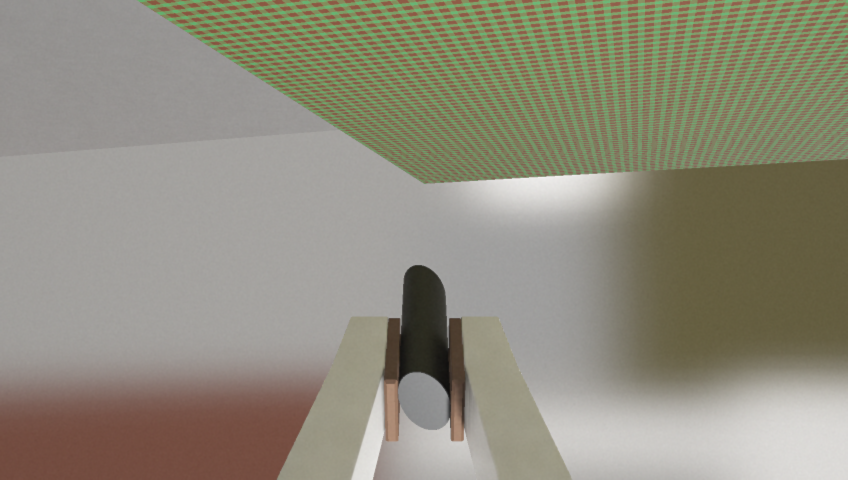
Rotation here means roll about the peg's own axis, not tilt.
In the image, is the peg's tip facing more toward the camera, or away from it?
Away
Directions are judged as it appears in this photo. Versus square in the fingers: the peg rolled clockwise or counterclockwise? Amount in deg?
Counterclockwise, 21.5°
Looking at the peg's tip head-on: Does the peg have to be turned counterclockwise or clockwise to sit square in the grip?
Counterclockwise
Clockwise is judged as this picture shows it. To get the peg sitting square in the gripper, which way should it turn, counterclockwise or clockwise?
Clockwise
